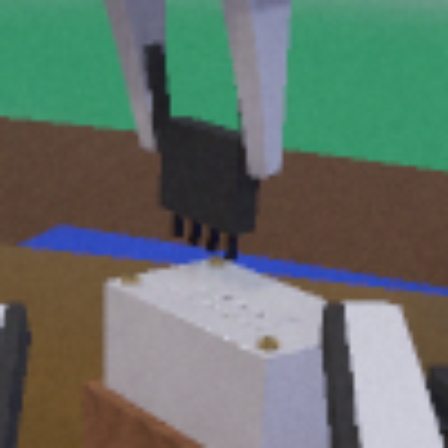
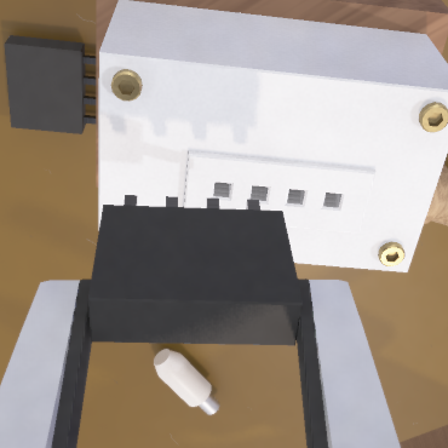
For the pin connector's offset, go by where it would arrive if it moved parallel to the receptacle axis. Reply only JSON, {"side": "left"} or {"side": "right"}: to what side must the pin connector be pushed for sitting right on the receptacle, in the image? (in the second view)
{"side": "right"}

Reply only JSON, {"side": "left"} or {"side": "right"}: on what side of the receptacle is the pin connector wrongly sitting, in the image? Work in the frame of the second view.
{"side": "left"}

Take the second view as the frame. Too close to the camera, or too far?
Too close.

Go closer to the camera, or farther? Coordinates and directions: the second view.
Farther.

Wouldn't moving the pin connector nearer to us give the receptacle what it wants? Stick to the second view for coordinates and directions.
No

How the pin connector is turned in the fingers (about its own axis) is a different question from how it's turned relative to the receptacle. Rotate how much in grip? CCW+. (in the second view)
+4°

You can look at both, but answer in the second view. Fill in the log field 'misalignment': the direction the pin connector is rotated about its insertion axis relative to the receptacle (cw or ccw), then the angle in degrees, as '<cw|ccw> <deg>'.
ccw 2

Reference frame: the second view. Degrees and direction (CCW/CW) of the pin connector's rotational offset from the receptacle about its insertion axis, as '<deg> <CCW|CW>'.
2 CCW

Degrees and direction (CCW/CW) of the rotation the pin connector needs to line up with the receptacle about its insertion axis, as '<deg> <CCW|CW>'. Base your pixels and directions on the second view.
2 CW

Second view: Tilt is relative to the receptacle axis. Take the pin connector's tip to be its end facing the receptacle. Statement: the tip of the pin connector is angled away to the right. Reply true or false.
false
